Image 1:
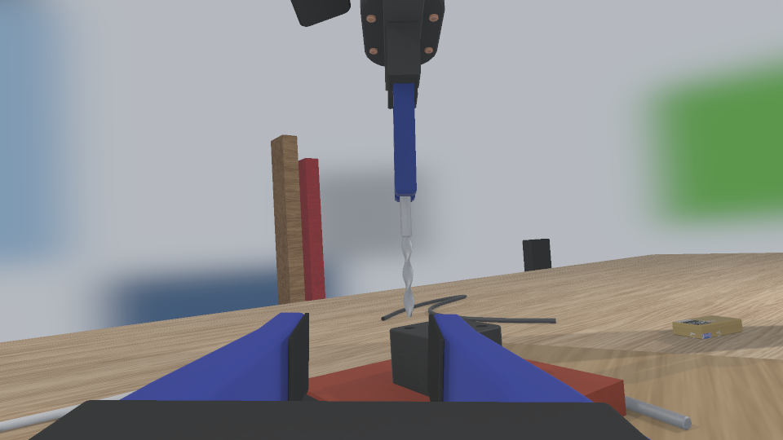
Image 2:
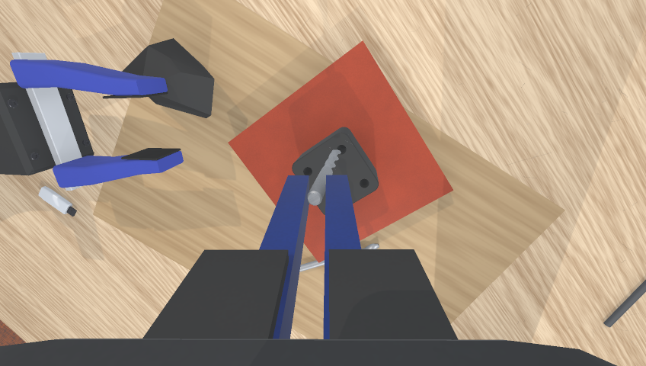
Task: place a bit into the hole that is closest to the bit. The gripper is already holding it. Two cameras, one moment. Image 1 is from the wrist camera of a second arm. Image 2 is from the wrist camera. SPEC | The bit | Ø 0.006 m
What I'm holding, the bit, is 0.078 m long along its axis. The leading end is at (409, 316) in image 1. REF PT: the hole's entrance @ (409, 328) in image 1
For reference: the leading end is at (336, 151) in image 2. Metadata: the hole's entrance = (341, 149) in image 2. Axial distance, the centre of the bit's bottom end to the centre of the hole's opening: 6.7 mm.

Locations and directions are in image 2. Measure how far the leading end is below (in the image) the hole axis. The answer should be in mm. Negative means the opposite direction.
0
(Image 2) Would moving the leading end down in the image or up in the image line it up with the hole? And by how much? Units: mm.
0 mm
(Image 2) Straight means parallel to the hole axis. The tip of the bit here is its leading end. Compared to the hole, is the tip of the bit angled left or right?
Right.
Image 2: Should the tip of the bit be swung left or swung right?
It should be swung left.
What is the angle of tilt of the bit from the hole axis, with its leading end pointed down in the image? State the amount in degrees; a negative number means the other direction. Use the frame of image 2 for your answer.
-1
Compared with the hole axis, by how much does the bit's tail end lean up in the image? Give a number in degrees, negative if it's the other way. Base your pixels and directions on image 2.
-1
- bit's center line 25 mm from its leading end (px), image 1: (407, 270)
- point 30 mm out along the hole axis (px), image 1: (406, 273)
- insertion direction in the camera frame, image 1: [0.06, 1.00, -0.05]
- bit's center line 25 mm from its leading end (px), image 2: (331, 162)
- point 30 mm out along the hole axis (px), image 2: (338, 160)
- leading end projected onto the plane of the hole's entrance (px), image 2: (337, 149)
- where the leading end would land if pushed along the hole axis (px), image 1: (410, 328)
